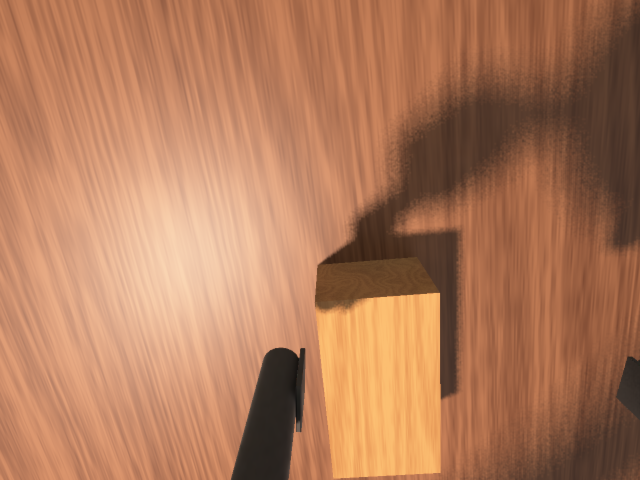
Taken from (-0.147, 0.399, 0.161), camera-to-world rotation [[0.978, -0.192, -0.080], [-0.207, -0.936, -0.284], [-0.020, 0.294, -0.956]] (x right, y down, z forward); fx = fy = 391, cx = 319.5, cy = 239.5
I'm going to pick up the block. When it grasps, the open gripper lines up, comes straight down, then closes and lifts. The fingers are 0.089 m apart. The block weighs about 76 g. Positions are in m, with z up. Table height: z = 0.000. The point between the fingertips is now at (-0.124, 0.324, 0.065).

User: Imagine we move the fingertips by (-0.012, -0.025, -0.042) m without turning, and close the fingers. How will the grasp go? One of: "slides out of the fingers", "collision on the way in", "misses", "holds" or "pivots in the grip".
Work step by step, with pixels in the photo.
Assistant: Open fingertips: (295, 363) and (515, 368)
Their height above the table: 0.023 m
Way in: clear.
The fingers overlap it by 0.013 m from their tips.
Width at the pads: 0.043 m
Once gripped, the pads press on it head-on.
Weight: about 76 g
Center of mass: (376, 364), 0.003 m horizontally from the middle of where it's gripped
The pads can hold that.
Answer: holds

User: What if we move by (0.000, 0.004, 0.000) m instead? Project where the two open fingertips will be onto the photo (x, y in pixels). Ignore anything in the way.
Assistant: (302, 355) and (620, 364)
